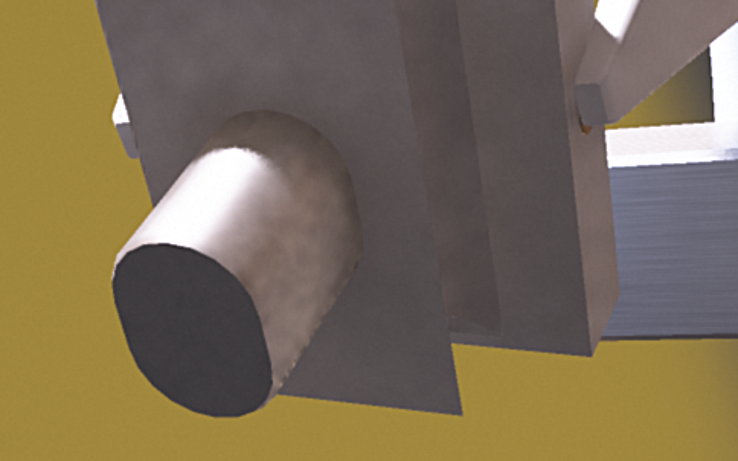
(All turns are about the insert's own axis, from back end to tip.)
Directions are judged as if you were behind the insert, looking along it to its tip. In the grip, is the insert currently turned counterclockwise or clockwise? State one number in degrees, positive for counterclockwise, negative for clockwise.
7
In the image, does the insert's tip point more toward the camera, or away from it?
Toward
